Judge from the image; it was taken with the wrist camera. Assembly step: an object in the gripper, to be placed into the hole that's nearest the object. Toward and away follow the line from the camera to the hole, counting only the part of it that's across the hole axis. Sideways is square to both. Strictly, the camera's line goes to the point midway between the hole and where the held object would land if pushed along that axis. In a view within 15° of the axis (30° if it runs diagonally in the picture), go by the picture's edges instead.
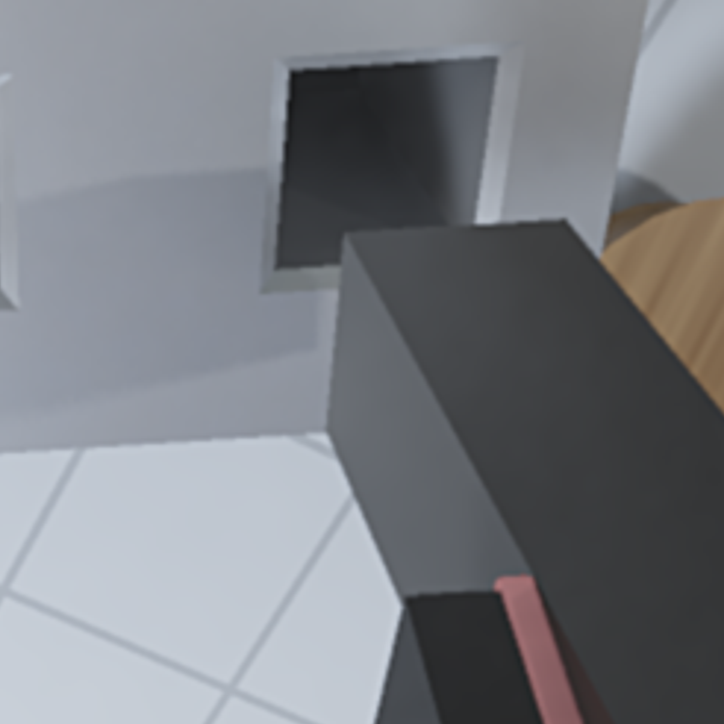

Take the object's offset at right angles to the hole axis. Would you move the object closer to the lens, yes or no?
Yes
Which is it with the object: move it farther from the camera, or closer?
Move it closer to the camera, 4 mm.
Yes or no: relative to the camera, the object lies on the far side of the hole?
Yes
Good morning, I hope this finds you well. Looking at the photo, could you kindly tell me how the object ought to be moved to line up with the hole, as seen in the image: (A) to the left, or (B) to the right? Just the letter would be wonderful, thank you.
B
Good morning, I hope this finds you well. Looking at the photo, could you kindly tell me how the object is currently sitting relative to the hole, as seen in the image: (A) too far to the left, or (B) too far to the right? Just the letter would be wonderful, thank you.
A
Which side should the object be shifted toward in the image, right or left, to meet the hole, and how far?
Right, 2 mm
